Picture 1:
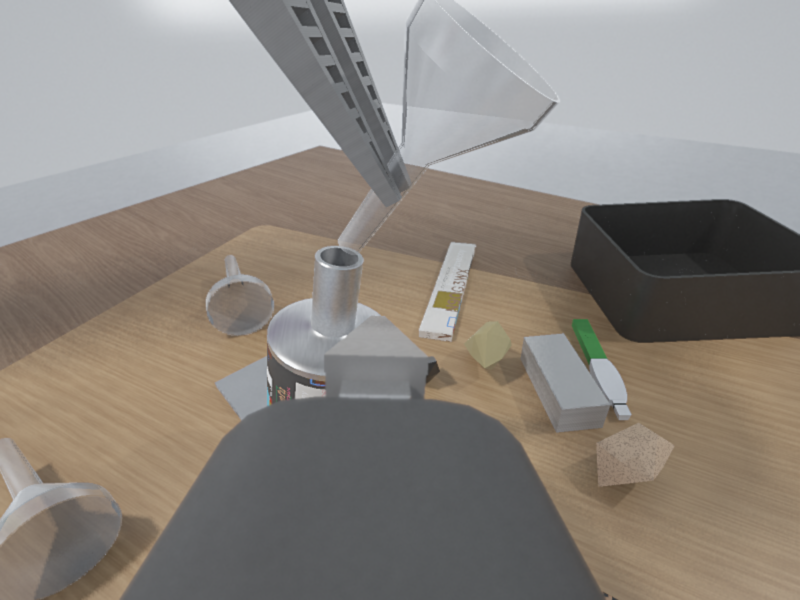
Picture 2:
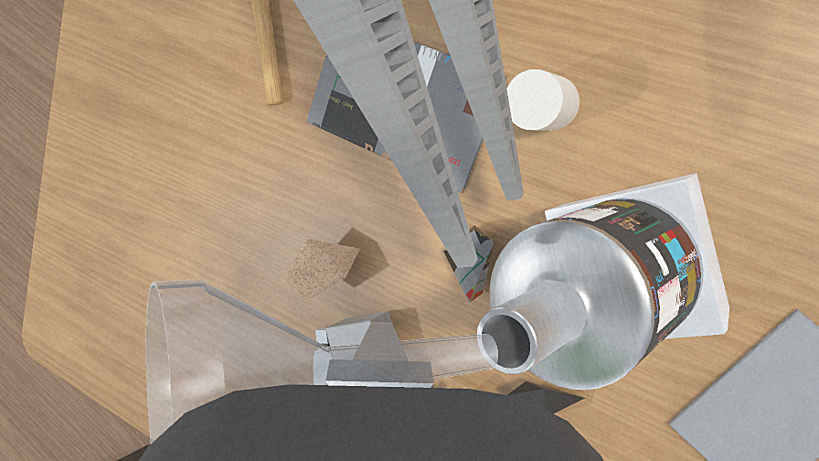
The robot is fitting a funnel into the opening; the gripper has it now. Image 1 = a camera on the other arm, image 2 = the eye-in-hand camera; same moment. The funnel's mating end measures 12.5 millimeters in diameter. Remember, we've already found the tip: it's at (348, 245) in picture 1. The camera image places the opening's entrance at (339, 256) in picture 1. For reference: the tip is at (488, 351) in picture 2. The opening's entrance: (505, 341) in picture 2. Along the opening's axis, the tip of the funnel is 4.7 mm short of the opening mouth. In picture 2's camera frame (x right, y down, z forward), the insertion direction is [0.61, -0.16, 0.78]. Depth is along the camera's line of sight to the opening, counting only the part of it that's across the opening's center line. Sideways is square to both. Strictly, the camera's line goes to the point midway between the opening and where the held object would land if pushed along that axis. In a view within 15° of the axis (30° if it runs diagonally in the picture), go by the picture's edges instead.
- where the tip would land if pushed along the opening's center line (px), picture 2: (496, 346)
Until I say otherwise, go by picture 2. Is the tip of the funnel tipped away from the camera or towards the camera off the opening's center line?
towards
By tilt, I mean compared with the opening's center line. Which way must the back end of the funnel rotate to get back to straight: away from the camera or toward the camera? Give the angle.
Toward the camera, 19°
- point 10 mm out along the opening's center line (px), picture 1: (341, 234)
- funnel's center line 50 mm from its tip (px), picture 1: (420, 147)
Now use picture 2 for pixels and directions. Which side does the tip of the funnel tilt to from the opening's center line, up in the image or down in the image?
down
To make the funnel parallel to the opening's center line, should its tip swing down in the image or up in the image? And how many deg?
up, 19°
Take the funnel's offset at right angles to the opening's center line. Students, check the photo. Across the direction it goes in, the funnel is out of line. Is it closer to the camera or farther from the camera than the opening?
Farther
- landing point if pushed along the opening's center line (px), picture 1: (347, 256)
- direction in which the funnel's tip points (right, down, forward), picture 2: [0.89, -0.03, 0.45]
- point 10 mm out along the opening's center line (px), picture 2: (487, 352)
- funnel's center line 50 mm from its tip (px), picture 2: (319, 373)
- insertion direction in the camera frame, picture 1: [-0.15, 0.83, 0.53]
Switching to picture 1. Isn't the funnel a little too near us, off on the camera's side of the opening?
No
